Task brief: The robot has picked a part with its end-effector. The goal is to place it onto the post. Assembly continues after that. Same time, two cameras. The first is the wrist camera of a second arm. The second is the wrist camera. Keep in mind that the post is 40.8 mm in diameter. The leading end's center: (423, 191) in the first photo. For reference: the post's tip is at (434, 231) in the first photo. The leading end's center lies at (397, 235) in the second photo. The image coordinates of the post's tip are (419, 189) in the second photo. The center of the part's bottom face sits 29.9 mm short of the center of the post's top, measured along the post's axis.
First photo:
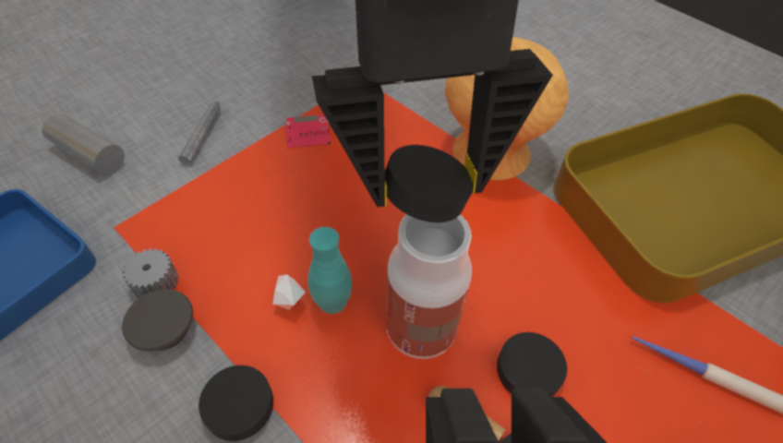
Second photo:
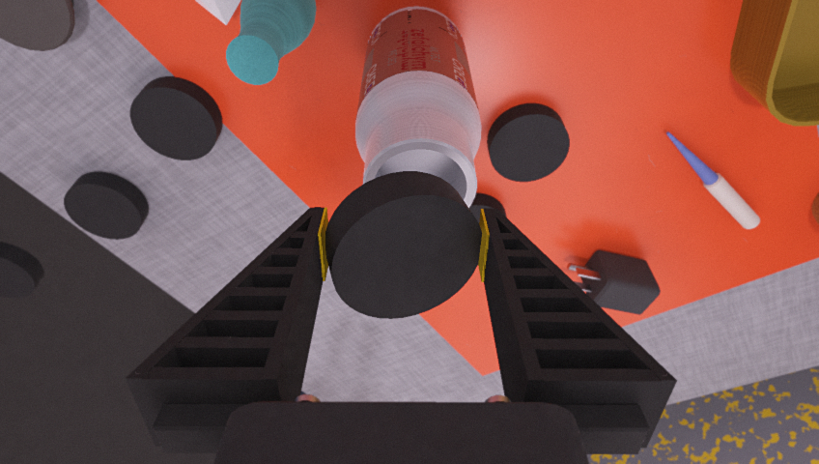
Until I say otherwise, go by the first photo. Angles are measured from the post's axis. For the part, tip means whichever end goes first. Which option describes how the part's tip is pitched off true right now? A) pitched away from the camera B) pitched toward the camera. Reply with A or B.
B
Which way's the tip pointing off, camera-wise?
Toward the camera.
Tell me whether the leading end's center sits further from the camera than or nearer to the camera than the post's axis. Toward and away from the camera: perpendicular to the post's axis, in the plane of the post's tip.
further
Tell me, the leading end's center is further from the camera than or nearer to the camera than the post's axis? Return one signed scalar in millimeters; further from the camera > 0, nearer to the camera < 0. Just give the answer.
2.2
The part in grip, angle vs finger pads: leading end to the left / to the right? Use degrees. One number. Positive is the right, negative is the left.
-16
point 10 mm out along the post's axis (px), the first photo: (436, 220)
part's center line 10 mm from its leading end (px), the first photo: (429, 177)
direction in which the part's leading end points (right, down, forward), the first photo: [-0.28, 0.69, 0.67]
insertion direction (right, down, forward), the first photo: [-0.02, 0.62, 0.79]
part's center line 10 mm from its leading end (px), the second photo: (406, 255)
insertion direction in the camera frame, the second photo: [0.00, -0.67, 0.75]
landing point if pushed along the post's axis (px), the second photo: (398, 177)
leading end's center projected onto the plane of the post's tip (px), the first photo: (419, 226)
